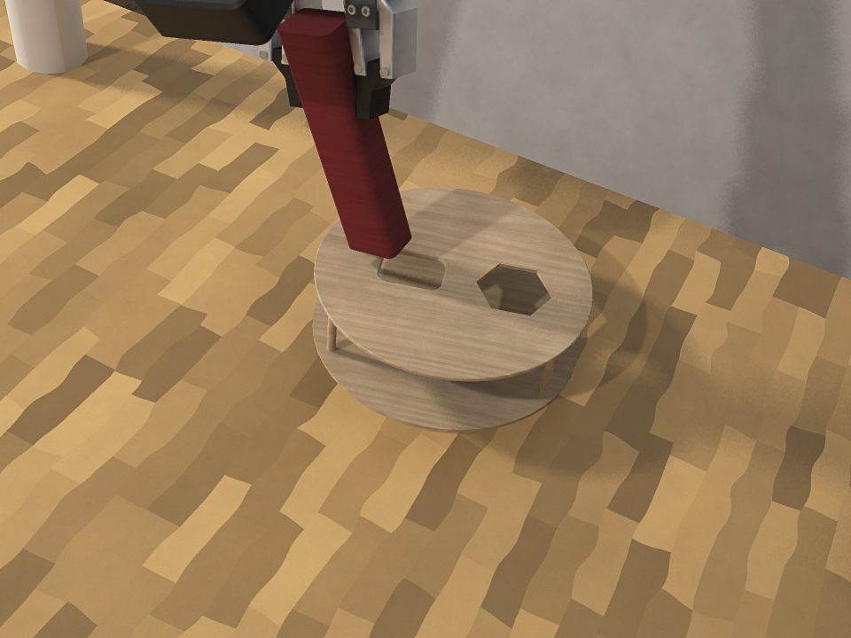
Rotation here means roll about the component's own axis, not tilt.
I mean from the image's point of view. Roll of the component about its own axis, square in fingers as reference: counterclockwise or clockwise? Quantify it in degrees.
0 deg
